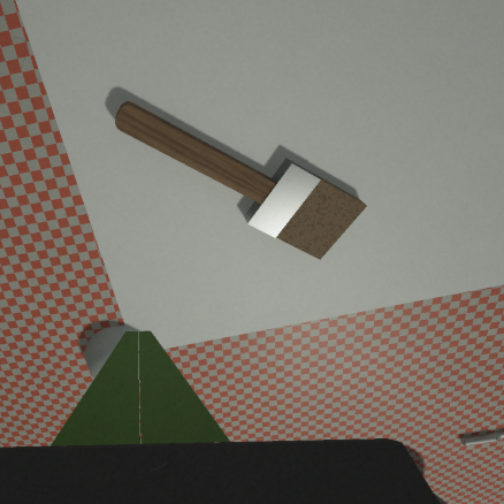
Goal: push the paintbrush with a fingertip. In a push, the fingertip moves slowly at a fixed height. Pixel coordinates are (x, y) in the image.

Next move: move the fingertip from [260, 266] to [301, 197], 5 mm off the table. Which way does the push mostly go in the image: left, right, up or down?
up

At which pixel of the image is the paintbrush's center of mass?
[263, 189]

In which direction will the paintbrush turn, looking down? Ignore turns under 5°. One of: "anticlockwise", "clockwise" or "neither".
anticlockwise
